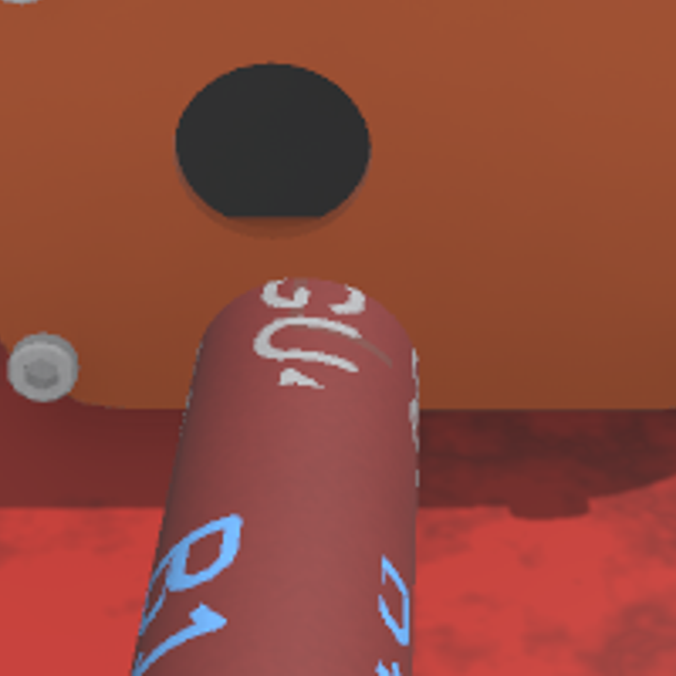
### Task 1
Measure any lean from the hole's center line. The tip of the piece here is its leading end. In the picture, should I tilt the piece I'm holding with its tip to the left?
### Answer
Yes
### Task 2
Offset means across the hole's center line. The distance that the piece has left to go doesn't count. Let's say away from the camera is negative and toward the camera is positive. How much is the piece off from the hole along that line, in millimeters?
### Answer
-2 mm
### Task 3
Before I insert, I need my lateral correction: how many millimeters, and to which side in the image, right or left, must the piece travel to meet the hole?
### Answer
4 mm, left
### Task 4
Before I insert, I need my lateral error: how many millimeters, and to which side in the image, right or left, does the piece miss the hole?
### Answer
4 mm, right
